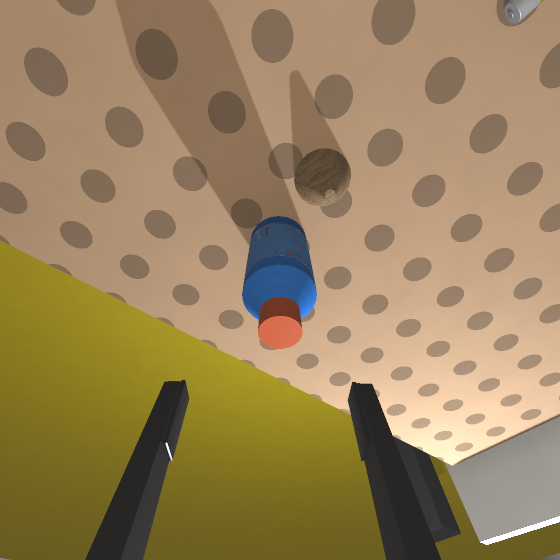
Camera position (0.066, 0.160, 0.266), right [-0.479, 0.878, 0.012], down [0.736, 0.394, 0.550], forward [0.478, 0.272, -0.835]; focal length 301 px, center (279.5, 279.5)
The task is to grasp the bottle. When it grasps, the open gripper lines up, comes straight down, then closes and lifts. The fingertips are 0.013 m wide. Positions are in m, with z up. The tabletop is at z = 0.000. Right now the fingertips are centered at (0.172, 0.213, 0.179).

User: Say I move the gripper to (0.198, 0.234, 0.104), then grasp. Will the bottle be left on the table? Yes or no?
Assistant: Yes

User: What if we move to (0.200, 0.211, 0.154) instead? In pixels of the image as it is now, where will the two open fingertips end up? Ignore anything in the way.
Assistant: (178, 379) and (308, 380)

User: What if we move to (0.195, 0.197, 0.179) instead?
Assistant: (140, 406) and (295, 407)

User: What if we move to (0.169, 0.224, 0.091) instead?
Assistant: (235, 284) and (339, 286)

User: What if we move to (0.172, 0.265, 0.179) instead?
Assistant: (287, 419) and (433, 420)

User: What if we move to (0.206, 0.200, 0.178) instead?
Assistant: (141, 419) and (289, 420)

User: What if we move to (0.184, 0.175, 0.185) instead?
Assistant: (87, 391) and (262, 393)

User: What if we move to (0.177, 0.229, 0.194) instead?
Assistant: (210, 437) and (378, 438)

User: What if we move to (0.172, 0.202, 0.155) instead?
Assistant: (178, 343) and (322, 345)
